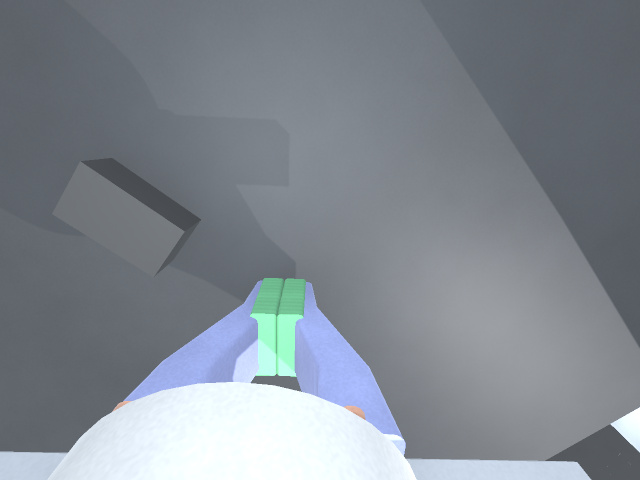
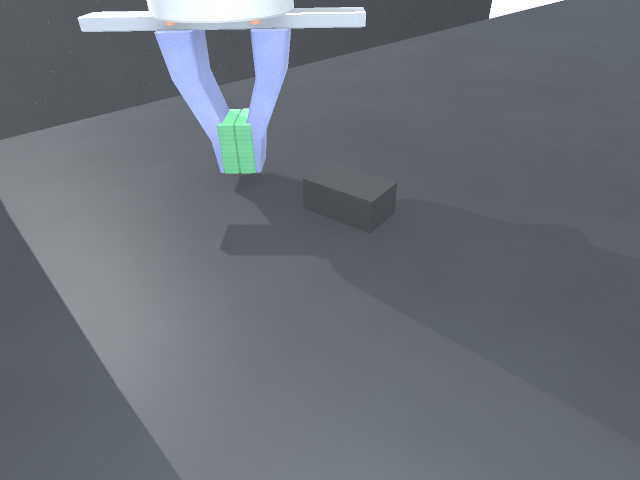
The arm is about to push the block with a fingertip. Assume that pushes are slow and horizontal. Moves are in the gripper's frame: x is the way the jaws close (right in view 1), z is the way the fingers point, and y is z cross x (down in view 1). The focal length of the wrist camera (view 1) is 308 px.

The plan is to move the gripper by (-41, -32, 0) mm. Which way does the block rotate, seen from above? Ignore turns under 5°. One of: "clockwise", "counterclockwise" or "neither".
counterclockwise

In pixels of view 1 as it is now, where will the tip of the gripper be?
(173, 224)

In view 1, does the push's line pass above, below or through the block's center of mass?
Above it

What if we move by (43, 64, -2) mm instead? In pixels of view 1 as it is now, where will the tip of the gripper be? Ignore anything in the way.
(376, 430)

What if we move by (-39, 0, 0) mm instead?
(186, 301)
